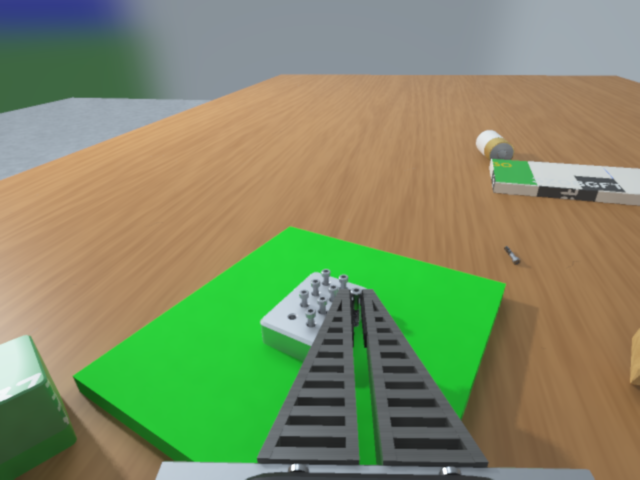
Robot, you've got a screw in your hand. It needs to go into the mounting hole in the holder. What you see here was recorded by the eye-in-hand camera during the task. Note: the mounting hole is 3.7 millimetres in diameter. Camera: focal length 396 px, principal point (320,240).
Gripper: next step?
Shift the screw 27.8 mm left and 9.4 mm farther from the camera. Then guide it straight in.
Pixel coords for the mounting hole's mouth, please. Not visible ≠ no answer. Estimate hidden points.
(292,316)
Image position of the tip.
(355,324)
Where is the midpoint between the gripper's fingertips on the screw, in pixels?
(355,295)
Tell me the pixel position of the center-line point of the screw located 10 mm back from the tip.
(356,306)
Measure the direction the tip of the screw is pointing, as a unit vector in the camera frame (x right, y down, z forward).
[0.02, 0.87, 0.49]
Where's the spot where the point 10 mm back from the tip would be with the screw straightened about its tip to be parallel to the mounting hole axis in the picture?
(356,306)
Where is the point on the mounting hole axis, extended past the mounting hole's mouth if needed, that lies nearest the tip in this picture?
(292,312)
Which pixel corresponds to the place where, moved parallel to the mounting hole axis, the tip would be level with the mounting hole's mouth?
(355,329)
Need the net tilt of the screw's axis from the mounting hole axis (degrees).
0
